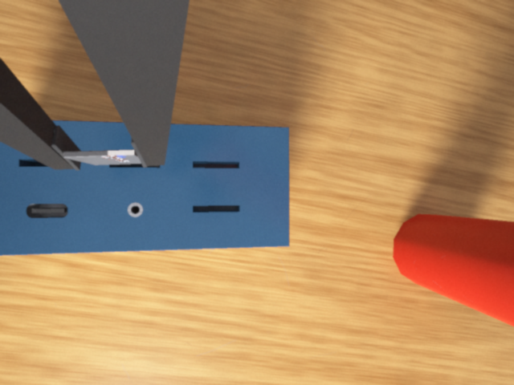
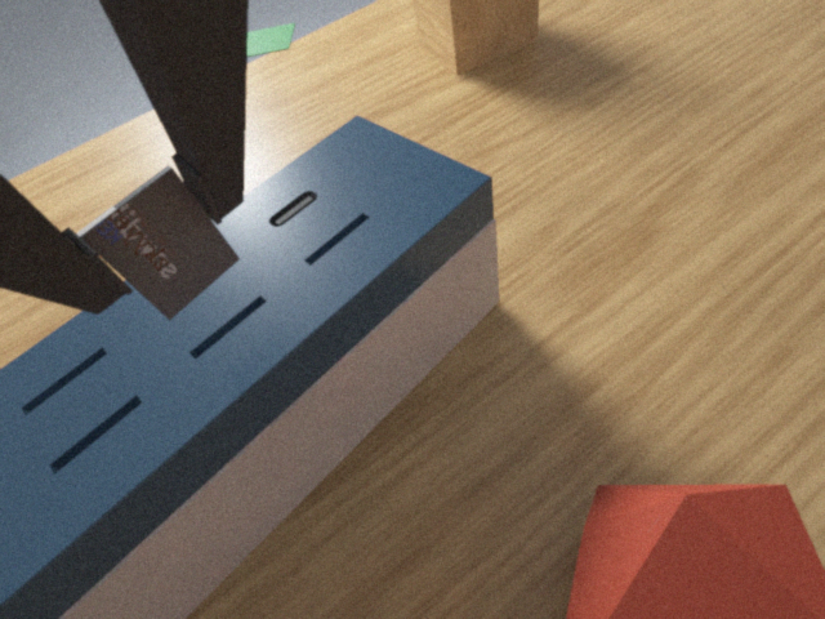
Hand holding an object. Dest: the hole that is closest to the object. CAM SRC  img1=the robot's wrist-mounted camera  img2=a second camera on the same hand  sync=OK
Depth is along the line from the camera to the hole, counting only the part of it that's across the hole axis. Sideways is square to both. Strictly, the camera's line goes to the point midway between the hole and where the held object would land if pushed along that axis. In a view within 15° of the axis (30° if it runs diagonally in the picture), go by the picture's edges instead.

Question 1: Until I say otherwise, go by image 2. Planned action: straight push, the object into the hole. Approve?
Not yet. Tilt the object's back end 2° to the right, pivoting on its leading end. Roll it 3° clockwise, as seen from its back end. Move the object 1.4 mm to the left and 0.6 mm nearer to the camera. Then push it straight in.
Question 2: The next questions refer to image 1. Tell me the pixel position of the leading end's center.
(122, 161)
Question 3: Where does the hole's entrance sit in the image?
(135, 164)
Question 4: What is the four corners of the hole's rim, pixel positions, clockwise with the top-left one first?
(109, 160), (160, 160), (160, 167), (109, 167)
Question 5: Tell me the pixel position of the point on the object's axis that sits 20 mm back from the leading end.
(109, 157)
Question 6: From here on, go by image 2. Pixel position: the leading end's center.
(204, 287)
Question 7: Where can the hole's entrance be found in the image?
(228, 326)
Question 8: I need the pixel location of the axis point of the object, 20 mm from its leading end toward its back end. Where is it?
(159, 237)
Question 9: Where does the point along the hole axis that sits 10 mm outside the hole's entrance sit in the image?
(212, 306)
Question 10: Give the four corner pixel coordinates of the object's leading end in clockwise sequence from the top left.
(166, 317), (236, 256), (240, 259), (170, 321)
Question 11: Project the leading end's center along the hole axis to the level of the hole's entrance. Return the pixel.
(232, 322)
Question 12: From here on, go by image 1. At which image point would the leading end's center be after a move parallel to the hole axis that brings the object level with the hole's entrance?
(132, 165)
